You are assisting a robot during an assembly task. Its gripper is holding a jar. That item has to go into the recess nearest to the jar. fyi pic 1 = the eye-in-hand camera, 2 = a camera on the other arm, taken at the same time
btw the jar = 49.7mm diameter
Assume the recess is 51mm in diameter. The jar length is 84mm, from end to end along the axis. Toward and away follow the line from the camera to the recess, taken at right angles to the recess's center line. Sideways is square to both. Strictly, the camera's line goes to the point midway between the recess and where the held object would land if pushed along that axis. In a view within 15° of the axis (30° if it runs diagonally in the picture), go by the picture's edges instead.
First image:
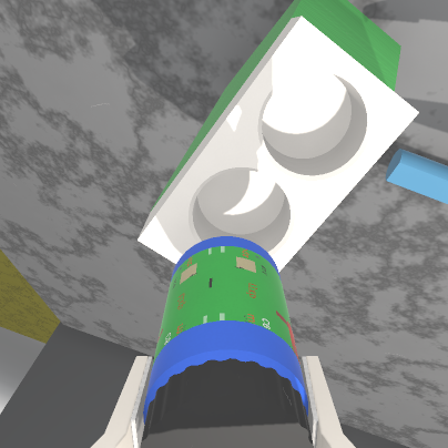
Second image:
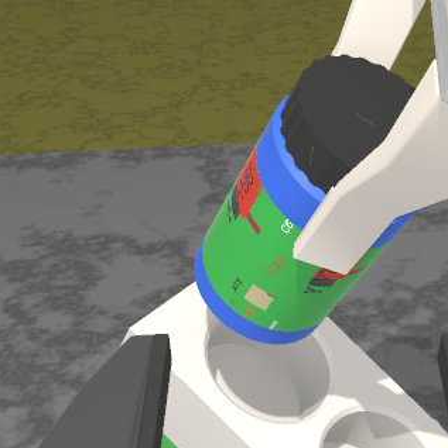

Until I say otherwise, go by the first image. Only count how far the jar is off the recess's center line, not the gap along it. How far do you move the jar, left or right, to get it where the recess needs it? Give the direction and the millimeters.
7.3 mm right
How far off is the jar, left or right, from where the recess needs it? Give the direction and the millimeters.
7.3 mm left
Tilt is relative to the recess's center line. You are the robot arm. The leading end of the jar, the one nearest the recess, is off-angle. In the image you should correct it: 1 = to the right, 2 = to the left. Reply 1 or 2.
1
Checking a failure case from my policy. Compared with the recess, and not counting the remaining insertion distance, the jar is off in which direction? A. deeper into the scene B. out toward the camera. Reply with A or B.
A
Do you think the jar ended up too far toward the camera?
No
